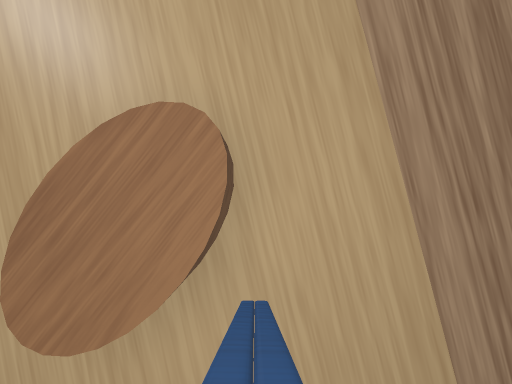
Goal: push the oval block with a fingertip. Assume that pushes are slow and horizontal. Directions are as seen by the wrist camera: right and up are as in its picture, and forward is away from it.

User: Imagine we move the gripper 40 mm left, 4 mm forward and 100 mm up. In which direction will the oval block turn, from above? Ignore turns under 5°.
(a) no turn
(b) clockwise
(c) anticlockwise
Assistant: c

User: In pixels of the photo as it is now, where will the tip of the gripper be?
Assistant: (182, 123)

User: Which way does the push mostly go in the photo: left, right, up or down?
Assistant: up

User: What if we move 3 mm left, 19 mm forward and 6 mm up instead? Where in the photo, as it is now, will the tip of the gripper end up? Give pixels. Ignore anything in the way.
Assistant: (249, 284)

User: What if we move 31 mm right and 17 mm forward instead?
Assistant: (306, 294)

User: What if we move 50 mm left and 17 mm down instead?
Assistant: (161, 340)

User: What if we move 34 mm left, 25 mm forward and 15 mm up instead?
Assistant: (200, 265)

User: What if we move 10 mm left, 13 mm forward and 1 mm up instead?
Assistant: (238, 296)

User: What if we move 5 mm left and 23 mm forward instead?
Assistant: (246, 291)
